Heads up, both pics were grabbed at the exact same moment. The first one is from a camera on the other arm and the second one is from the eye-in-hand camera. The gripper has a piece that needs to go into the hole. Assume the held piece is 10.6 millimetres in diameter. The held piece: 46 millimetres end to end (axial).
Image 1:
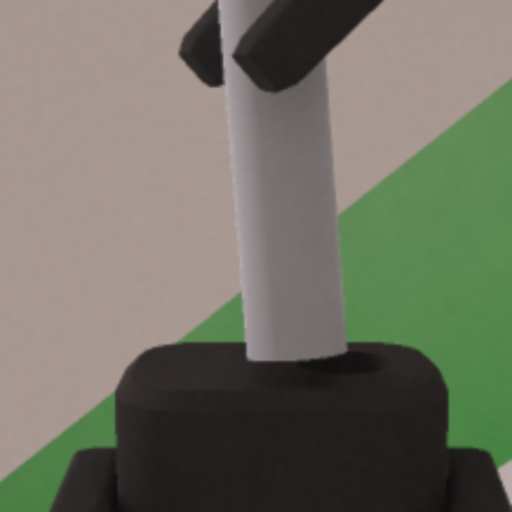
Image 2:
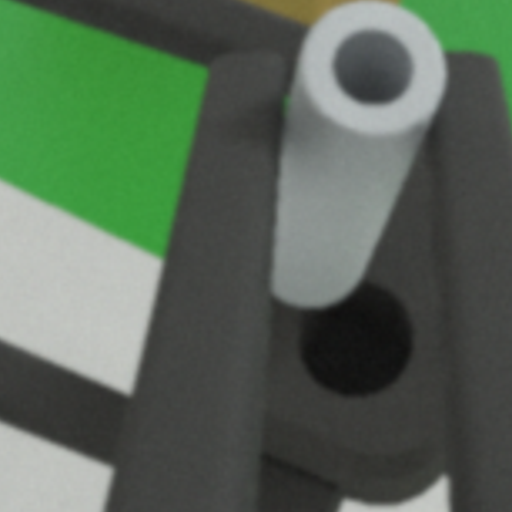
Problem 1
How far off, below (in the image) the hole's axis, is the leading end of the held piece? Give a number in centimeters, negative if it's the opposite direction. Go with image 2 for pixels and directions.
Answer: -0.76
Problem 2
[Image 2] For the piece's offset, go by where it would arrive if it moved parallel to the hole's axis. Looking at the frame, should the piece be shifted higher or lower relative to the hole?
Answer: Lower
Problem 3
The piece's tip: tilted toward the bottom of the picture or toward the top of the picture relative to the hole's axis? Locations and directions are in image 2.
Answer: down
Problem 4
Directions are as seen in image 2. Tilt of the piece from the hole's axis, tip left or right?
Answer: left
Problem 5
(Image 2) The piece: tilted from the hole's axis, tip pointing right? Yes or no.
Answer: no
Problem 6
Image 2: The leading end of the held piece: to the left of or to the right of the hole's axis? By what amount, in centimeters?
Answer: left, 0.43 cm
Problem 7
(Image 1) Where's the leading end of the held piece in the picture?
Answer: [297, 354]
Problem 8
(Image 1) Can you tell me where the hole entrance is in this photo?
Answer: [343, 362]
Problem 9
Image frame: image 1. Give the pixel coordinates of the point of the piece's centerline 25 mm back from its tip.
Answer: [278, 115]
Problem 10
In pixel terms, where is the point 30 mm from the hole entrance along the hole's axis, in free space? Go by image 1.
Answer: [346, 87]
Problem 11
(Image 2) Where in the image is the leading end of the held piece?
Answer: [309, 250]
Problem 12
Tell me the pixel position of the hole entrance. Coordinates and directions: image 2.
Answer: [355, 338]
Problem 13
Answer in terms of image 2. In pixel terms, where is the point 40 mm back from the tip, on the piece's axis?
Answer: [363, 95]
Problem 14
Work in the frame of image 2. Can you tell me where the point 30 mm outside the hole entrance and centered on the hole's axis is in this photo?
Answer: [352, 252]
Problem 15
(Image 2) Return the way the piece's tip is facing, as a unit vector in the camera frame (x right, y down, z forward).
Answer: [-0.12, 0.46, 0.88]
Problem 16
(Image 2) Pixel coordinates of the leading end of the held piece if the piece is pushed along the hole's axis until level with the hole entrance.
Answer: [310, 257]
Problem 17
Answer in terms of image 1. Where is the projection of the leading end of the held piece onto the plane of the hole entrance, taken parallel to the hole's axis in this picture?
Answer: [297, 377]
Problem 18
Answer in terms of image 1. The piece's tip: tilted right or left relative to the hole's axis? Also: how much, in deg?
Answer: right, 5°
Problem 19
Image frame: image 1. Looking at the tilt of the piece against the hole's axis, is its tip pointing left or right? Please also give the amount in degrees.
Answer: right, 5°
